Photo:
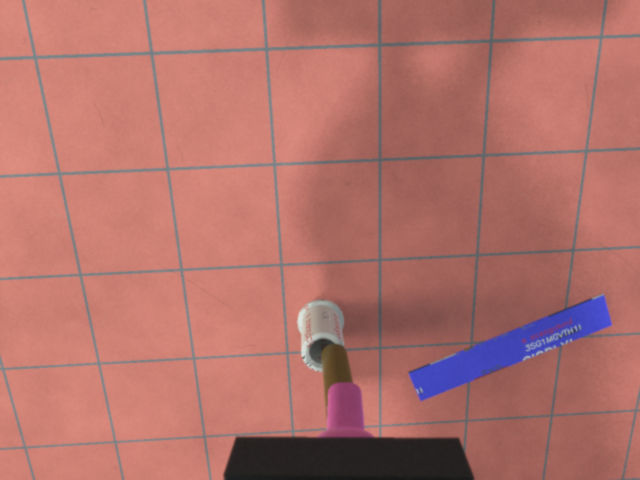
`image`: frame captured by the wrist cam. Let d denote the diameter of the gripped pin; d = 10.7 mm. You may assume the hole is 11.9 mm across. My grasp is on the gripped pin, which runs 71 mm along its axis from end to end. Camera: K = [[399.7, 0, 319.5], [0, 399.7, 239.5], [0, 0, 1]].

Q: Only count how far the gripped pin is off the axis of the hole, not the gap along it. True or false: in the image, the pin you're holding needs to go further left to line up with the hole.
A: True
